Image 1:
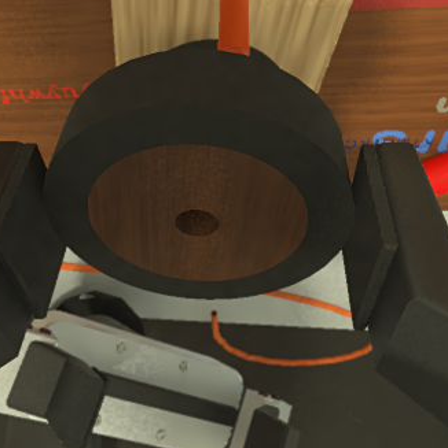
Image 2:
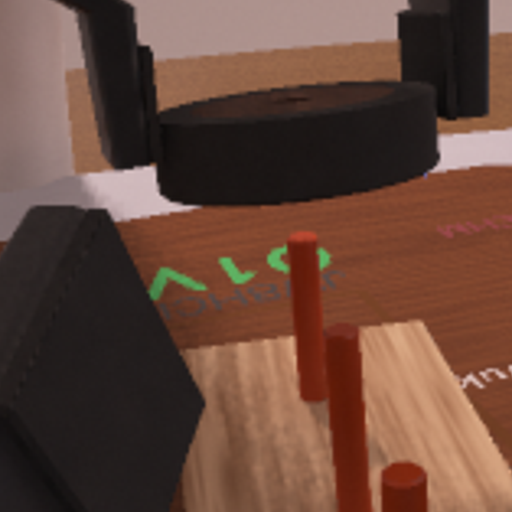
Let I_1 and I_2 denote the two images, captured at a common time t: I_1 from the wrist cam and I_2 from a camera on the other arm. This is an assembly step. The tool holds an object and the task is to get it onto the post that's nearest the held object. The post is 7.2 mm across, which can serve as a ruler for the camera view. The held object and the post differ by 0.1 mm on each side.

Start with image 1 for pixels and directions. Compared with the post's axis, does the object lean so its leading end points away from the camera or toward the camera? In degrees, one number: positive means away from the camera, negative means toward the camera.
8
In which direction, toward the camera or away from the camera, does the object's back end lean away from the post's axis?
Toward
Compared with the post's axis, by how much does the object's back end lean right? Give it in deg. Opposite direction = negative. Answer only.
-1
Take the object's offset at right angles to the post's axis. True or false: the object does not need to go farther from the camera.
False
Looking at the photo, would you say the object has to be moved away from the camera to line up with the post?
Yes
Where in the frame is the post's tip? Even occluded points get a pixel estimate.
[233, 60]
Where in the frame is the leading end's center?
[202, 164]
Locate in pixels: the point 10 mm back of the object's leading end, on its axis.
[198, 206]
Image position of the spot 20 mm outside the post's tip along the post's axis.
[233, 128]
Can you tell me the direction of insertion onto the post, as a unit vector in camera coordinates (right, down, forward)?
[0.04, -0.82, 0.58]
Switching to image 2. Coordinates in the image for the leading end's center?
[299, 176]
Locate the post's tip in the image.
[340, 329]
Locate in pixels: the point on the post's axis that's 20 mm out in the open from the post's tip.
[334, 229]
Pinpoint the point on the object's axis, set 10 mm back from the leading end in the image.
[293, 120]
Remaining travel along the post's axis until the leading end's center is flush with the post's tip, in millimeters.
30.3 mm
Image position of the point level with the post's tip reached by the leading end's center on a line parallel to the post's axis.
[309, 330]
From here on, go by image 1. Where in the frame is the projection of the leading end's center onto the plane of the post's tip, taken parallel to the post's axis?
[207, 54]
